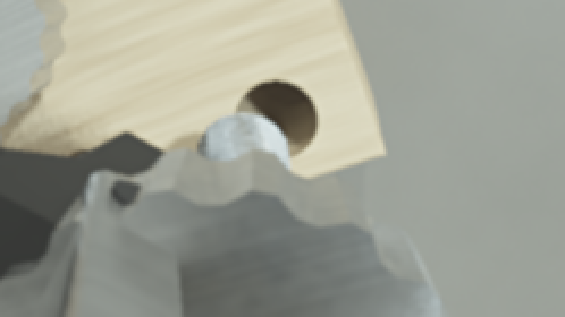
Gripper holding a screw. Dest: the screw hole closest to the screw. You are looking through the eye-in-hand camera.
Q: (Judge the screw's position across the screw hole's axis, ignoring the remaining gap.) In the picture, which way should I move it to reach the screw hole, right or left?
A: right
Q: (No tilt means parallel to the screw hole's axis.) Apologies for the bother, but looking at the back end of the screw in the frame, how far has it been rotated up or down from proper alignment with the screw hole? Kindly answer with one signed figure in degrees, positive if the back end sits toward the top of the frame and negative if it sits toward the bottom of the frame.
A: +2.7°
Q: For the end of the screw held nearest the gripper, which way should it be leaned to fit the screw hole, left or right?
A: left
